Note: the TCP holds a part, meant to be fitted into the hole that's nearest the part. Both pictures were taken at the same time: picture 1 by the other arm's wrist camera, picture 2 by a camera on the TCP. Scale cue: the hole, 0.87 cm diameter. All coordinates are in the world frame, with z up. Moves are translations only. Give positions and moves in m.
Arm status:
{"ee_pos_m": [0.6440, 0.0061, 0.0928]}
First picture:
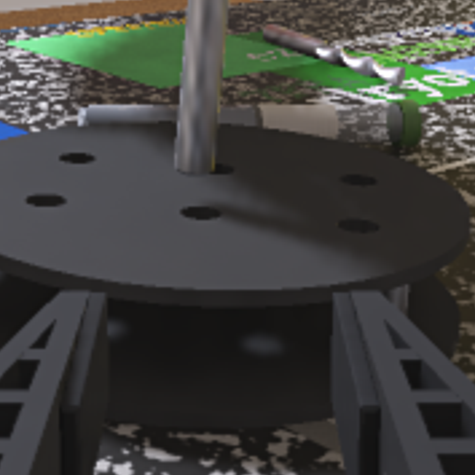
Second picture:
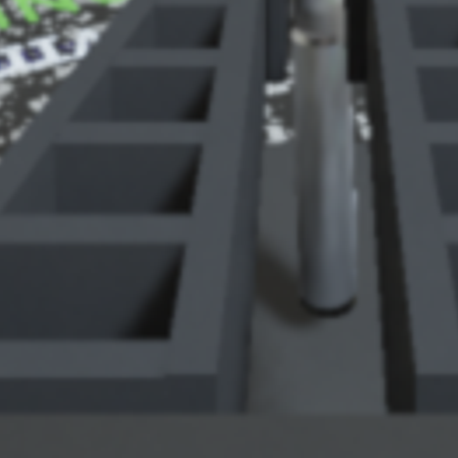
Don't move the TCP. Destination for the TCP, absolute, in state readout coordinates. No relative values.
[0.6440, 0.0061, 0.0928]
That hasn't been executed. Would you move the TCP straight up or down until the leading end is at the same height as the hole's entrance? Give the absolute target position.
[0.6440, 0.0061, 0.0860]
